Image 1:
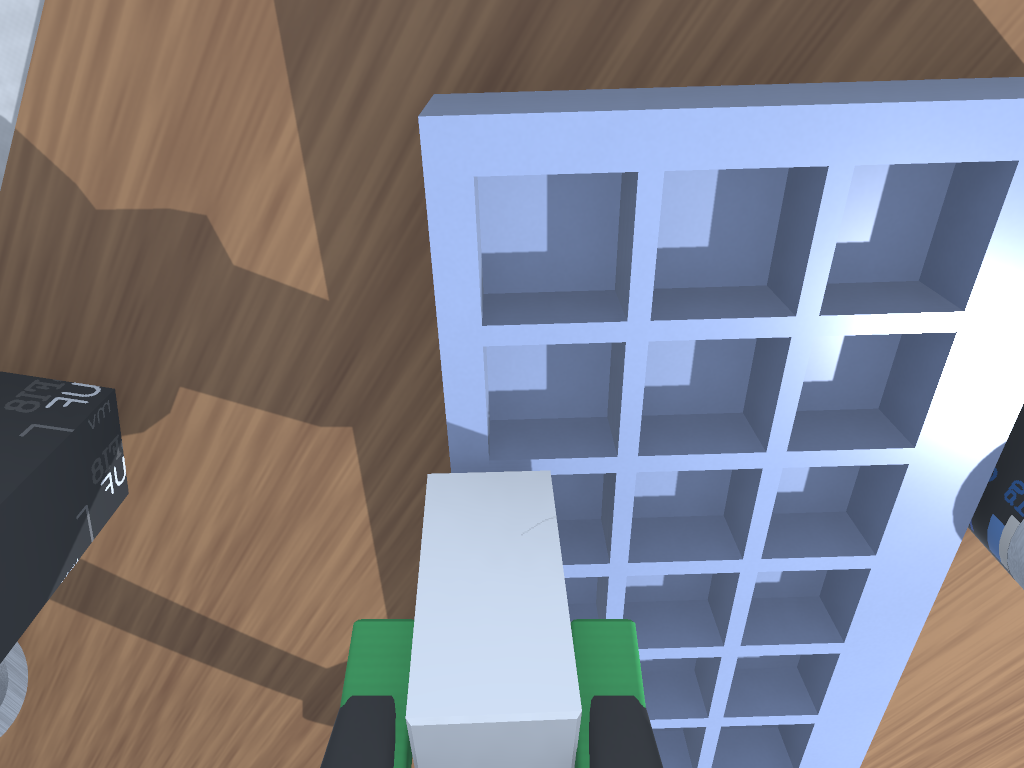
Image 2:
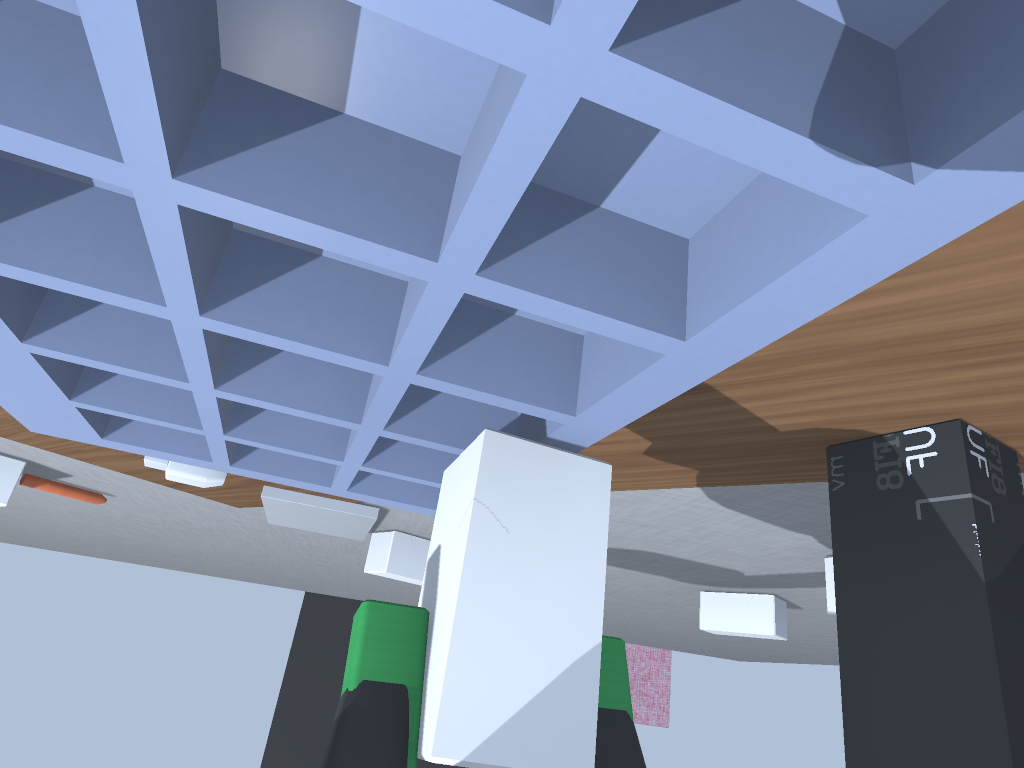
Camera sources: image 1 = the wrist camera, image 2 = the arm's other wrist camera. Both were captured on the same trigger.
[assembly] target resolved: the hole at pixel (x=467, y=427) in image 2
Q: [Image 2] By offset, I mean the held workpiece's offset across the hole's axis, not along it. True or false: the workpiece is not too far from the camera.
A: False
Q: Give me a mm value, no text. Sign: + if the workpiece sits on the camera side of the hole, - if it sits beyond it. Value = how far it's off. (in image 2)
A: -8.0
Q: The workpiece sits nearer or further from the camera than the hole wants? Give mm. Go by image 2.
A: Further, 8.0 mm.
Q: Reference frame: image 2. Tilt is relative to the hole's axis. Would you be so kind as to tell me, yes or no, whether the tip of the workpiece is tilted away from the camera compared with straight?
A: Yes
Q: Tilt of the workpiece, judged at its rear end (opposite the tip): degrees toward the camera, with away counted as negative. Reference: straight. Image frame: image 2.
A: 5°
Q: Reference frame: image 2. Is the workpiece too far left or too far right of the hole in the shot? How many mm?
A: Right, 9.8 mm
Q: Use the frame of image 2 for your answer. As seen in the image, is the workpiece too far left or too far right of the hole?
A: Too far right
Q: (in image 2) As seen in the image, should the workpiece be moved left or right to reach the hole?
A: Left
